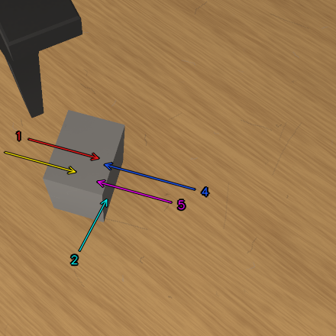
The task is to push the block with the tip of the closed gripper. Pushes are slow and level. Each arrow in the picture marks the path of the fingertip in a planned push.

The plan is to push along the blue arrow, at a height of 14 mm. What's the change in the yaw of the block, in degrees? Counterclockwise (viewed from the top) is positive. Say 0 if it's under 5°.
32
